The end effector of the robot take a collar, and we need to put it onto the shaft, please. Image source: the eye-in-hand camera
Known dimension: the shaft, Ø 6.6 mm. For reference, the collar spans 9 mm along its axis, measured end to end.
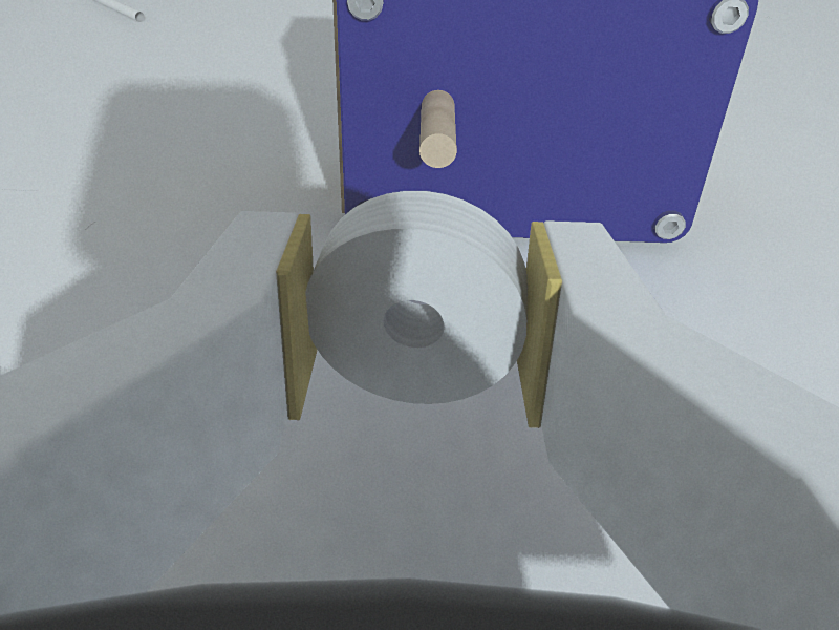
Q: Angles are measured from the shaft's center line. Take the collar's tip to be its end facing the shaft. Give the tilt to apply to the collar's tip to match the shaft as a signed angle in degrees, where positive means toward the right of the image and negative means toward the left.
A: -6°
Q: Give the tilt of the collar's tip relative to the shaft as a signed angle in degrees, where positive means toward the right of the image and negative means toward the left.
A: +6°
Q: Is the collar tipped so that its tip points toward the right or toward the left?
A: Its tip points toward the right.
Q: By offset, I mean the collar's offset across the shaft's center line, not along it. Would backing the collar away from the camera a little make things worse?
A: No
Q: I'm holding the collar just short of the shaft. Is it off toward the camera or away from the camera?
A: It's off toward the camera.
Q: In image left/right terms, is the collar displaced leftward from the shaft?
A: Yes
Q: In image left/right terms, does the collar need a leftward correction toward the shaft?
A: No
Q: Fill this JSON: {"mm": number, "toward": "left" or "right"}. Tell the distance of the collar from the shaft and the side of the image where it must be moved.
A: {"mm": 2.2, "toward": "right"}
